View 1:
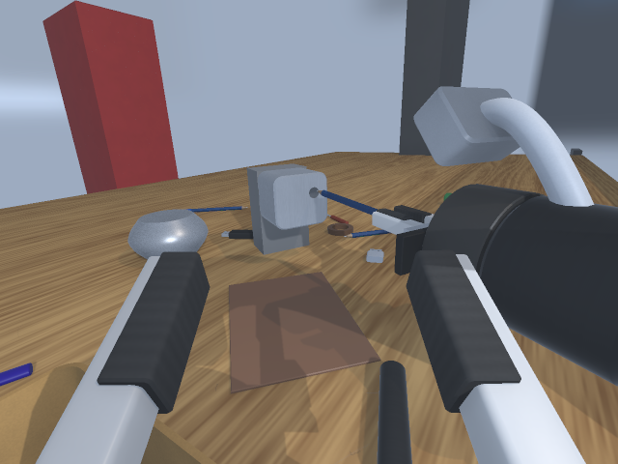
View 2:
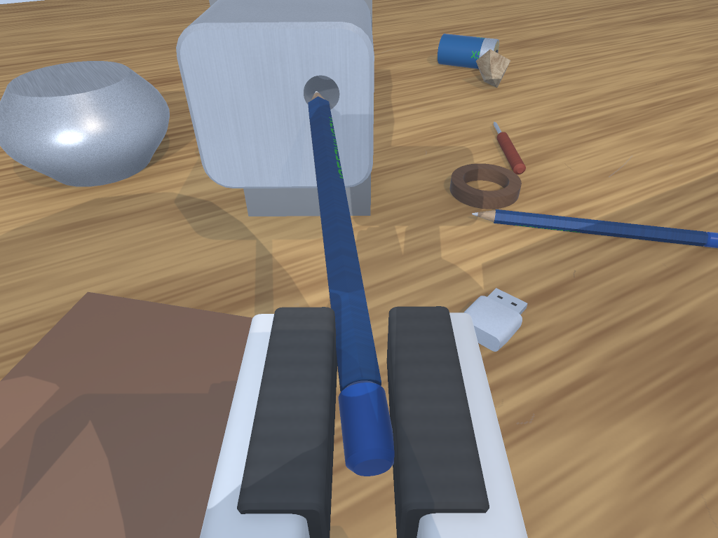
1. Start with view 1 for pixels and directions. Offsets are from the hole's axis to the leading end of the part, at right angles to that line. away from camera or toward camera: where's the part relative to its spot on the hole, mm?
toward camera, 2 mm
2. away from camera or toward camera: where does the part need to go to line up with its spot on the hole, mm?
away from camera, 2 mm
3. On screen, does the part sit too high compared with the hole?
Yes
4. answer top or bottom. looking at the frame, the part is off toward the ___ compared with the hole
top
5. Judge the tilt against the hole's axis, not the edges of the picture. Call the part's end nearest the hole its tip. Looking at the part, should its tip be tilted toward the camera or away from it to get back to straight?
away
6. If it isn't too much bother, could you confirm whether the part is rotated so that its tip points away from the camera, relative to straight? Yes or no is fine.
No
